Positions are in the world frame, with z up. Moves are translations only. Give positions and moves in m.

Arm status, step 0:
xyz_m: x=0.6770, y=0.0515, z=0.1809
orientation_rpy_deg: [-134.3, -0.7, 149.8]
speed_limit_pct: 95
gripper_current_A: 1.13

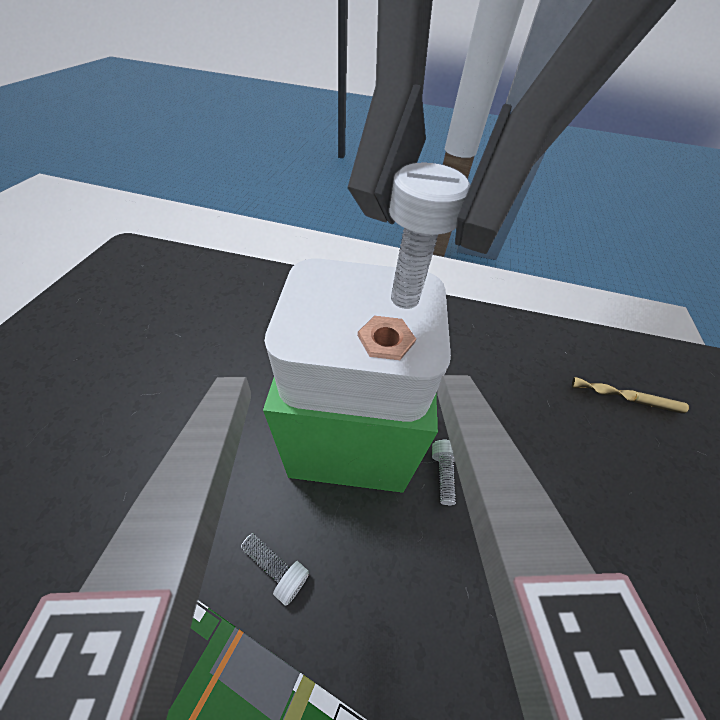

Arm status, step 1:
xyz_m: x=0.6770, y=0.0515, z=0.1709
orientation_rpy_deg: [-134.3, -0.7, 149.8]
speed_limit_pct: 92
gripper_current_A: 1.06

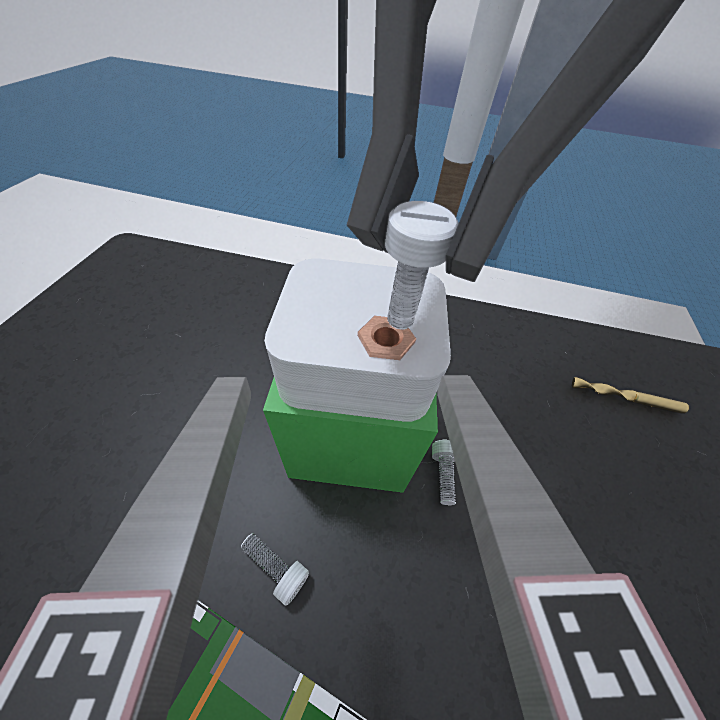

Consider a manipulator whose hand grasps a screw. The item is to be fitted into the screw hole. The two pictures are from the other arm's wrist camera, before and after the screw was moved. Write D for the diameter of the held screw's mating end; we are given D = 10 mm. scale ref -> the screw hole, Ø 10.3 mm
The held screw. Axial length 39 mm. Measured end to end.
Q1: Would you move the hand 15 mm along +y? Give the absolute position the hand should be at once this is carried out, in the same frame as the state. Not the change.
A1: x=0.6770, y=0.0665, z=0.1709
